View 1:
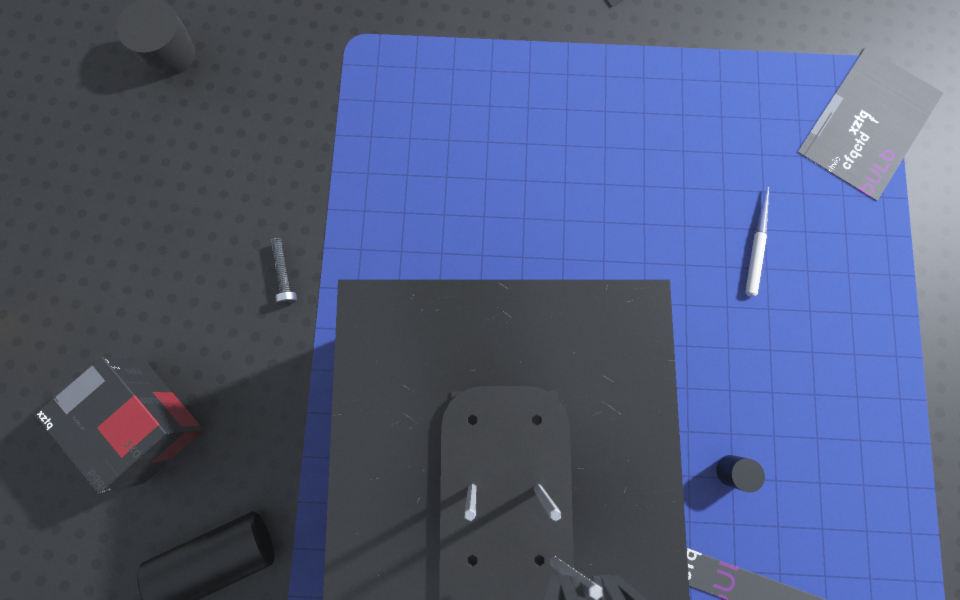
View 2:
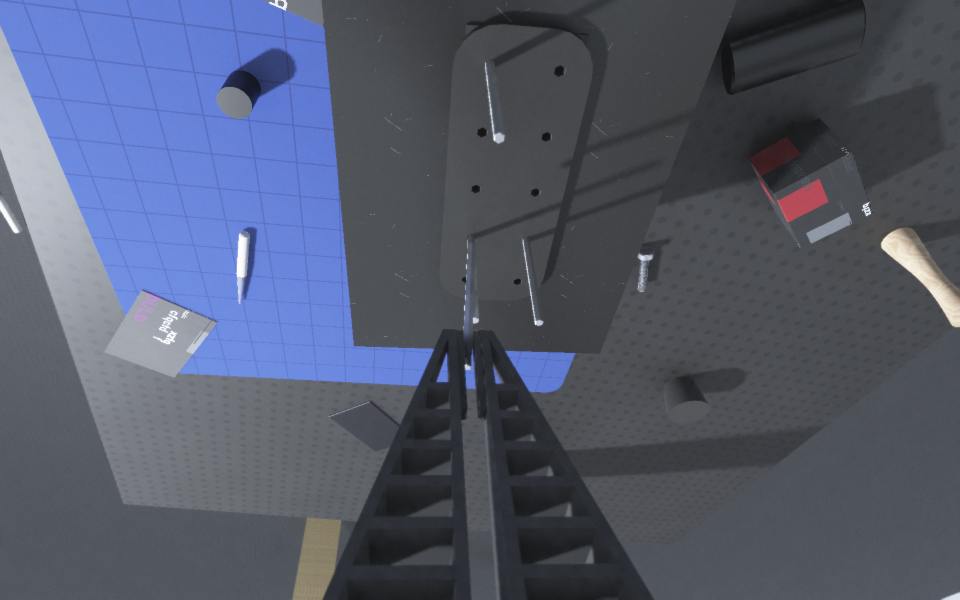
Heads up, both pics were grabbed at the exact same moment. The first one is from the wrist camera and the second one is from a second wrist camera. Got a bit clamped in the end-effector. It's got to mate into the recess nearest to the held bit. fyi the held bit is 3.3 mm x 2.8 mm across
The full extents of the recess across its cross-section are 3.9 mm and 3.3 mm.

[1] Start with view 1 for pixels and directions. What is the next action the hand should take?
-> Swing the bit's back end 3 degrees left and 8 degrees toward the bottom of the picture, pivoting on its tip. Shift the bit 2 mm left and 6 mm toward the bottom of the picture. Then slide it straight in.
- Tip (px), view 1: [554, 561]
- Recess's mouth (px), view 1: [539, 560]
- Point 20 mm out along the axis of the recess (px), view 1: [545, 578]
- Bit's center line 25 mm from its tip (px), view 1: [571, 574]
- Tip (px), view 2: [471, 245]
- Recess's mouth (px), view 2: [476, 189]
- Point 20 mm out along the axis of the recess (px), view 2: [478, 220]
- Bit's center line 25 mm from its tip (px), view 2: [469, 300]
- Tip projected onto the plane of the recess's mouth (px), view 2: [469, 202]
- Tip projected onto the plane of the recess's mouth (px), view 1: [544, 540]
